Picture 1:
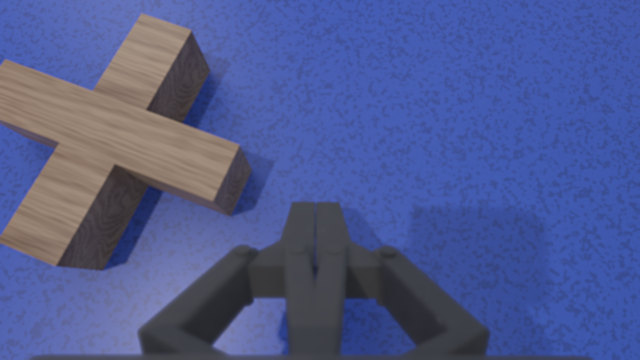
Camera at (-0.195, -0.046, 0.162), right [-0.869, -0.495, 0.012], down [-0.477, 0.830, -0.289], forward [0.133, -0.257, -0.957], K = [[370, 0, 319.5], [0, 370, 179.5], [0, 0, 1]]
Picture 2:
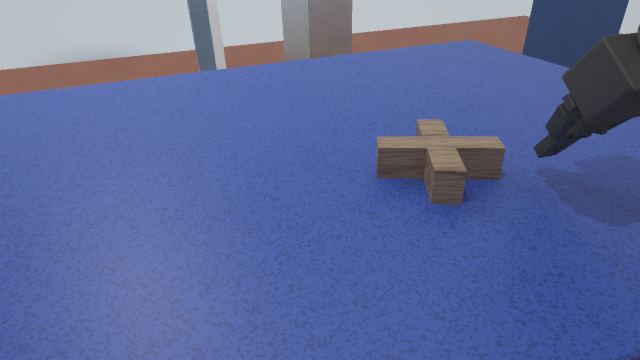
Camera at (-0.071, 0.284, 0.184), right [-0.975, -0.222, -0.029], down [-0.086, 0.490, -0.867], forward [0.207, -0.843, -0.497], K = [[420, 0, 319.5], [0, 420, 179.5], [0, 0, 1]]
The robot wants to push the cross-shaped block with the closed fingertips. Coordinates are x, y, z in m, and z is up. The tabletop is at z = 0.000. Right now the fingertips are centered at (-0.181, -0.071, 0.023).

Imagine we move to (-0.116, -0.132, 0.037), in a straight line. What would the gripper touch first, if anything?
Nothing
